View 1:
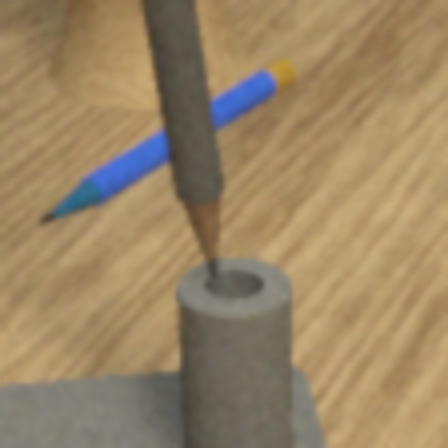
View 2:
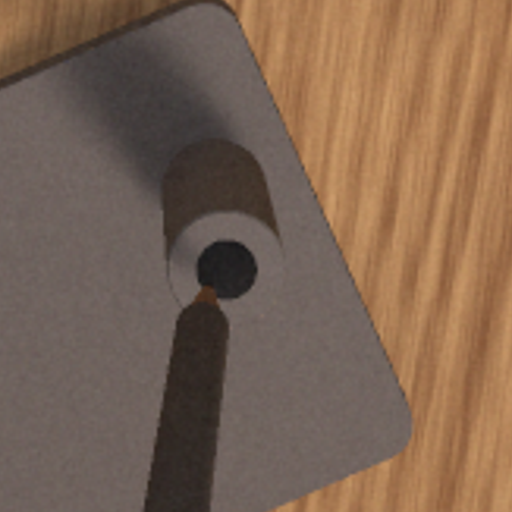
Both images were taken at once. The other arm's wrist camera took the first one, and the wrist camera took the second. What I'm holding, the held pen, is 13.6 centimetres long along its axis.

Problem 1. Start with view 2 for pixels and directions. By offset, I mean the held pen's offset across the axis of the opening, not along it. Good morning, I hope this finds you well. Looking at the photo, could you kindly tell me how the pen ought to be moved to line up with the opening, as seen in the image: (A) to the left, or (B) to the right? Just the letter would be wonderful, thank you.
B

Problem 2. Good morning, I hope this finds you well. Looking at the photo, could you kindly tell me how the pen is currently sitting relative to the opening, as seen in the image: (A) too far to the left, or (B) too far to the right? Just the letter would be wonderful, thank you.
A

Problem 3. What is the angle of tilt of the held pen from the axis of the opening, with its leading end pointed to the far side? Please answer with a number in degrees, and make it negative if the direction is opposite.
-1.3

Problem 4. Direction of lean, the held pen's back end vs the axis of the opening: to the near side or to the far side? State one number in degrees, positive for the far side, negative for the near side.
1.3

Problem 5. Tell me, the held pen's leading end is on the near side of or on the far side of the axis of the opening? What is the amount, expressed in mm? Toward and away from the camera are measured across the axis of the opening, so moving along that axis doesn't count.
Far side, 0.9 mm
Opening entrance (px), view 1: (234, 284)
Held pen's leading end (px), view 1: (214, 276)
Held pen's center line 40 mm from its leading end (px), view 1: (176, 53)
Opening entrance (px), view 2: (226, 269)
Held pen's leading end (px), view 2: (209, 282)
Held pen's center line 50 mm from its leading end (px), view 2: (186, 444)
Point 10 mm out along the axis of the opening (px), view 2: (230, 294)
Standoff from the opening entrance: 1.9 mm
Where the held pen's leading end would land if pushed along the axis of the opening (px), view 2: (208, 278)
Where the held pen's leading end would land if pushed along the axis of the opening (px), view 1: (214, 286)

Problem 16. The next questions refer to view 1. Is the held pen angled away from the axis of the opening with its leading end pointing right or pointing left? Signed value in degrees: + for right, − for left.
6.7

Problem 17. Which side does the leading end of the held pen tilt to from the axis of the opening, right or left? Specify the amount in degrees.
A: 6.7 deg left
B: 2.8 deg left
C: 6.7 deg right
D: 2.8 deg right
C

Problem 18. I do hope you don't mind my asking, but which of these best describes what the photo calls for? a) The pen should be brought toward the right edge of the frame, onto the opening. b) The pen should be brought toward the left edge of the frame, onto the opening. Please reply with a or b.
a

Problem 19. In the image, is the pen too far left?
Yes
